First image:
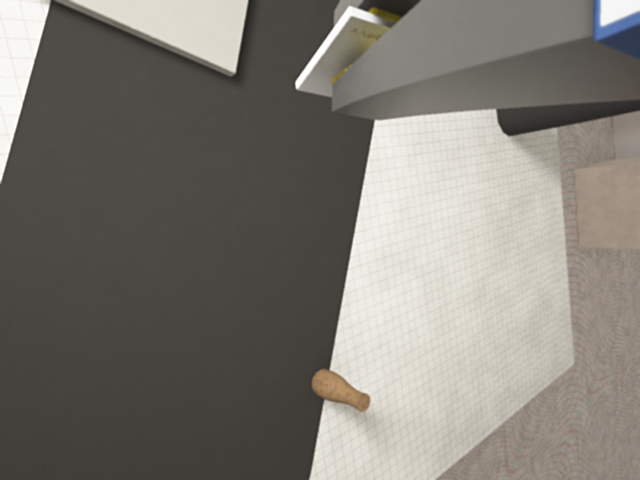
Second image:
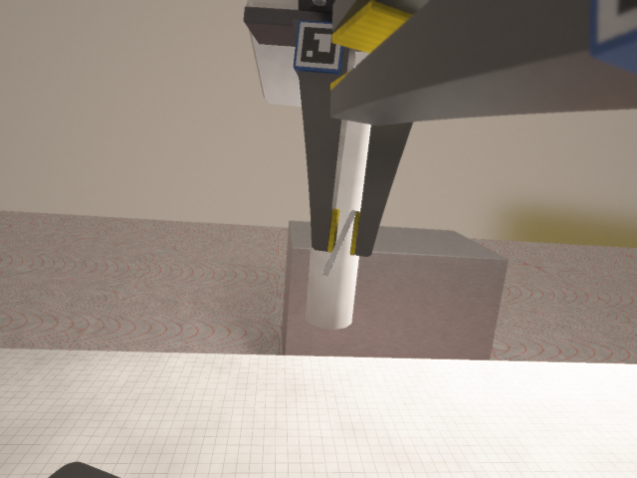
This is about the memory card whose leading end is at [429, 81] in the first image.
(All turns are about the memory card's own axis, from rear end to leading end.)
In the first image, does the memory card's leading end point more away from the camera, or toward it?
away

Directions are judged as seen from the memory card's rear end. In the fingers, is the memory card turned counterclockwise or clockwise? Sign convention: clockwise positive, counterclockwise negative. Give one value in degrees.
-18

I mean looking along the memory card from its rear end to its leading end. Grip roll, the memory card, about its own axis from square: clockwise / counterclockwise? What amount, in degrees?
counterclockwise, 18 degrees

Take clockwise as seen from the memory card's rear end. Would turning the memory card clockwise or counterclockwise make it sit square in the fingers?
clockwise
